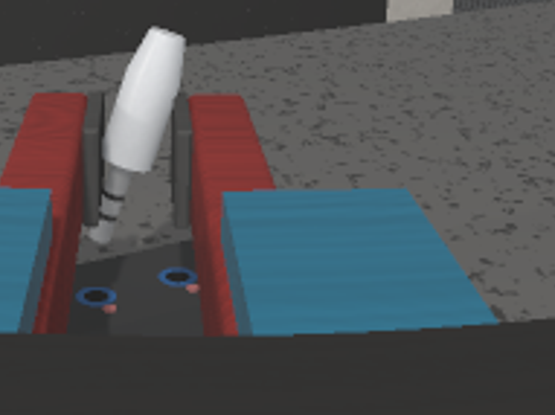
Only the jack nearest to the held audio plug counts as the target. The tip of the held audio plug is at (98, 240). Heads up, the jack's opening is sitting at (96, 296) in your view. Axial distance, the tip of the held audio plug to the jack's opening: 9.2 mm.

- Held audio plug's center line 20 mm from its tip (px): (137, 125)
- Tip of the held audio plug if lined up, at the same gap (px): (96, 245)
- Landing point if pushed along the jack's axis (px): (98, 290)
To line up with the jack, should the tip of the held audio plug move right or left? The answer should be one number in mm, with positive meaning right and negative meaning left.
-0.3
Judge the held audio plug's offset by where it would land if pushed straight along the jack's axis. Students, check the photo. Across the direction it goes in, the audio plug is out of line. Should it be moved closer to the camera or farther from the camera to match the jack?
Closer
